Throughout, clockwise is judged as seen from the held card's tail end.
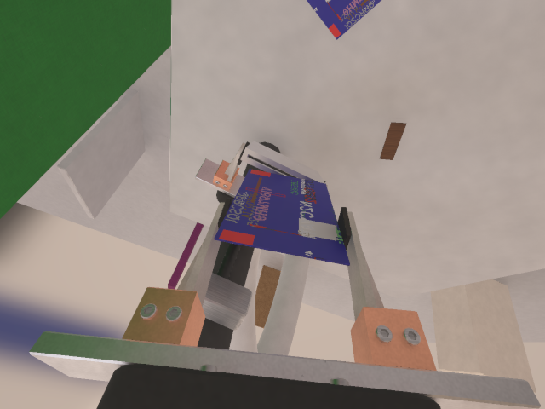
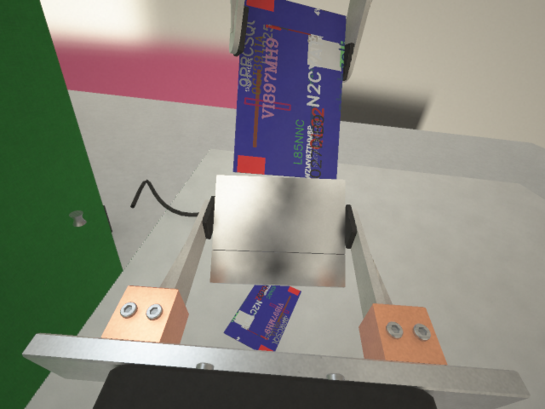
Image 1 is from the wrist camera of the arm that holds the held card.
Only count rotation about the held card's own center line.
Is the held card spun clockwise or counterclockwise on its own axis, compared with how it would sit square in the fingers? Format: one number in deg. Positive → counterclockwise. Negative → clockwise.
-7.6
